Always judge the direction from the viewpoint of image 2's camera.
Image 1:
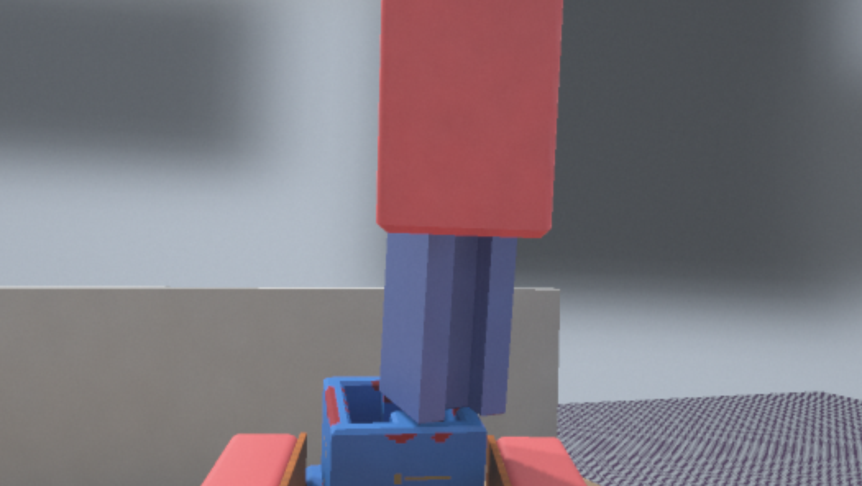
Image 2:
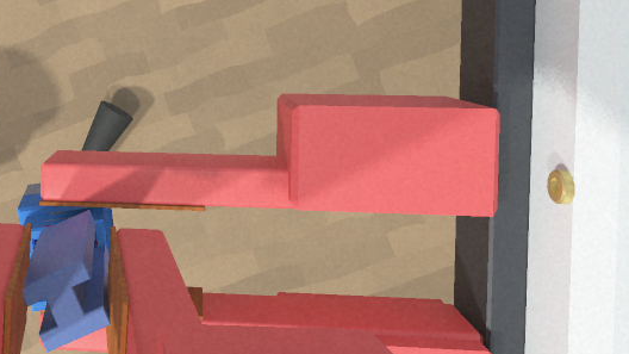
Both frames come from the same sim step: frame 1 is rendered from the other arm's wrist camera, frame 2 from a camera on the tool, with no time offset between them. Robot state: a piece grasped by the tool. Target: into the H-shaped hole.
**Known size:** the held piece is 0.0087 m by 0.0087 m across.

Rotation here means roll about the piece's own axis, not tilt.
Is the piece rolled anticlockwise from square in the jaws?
yes
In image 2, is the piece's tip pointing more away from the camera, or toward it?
away
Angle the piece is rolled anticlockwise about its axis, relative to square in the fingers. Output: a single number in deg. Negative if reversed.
27
